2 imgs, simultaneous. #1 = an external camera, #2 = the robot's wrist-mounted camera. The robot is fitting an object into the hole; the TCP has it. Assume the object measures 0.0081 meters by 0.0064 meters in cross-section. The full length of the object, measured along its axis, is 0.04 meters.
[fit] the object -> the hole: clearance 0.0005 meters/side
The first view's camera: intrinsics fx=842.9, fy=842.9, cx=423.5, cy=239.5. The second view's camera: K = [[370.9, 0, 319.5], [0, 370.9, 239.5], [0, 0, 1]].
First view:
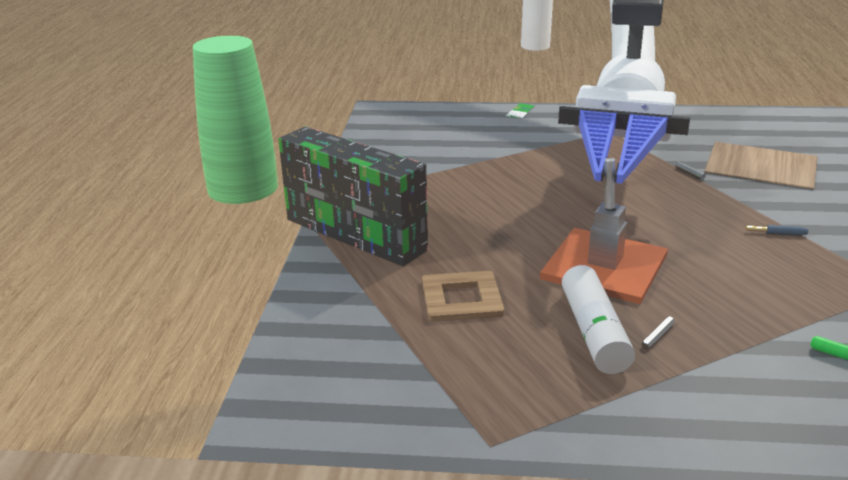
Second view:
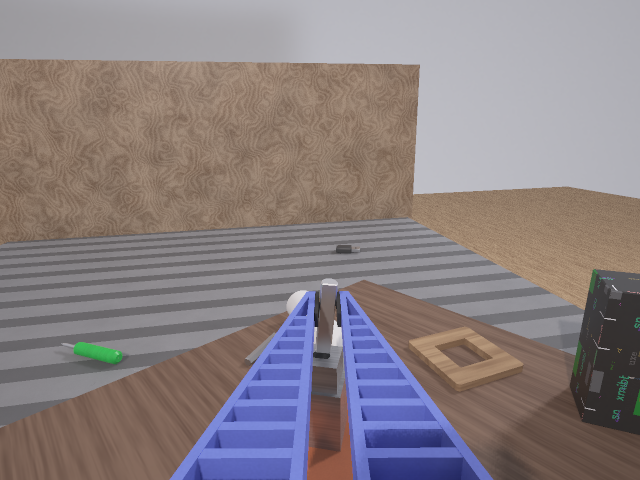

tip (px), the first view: [609, 207]
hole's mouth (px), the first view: [610, 209]
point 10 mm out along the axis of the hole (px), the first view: [611, 197]
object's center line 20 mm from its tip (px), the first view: [609, 183]
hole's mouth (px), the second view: [321, 355]
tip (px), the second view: [323, 350]
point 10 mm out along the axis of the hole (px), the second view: [320, 337]
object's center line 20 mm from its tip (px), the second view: [326, 317]
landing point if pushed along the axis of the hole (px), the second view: [323, 353]
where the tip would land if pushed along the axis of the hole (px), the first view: [609, 209]
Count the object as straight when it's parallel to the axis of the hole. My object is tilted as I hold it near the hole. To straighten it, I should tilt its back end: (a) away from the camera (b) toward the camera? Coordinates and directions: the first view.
b
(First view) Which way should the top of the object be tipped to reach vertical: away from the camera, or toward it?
toward
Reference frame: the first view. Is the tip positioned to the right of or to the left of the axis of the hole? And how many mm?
1 mm left
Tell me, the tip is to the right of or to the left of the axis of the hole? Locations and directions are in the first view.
left
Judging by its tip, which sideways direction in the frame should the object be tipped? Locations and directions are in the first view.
Left
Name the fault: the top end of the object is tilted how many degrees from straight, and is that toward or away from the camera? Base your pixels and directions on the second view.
6 degrees toward the camera
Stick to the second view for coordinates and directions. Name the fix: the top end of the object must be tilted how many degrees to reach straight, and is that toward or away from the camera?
6 degrees away from the camera
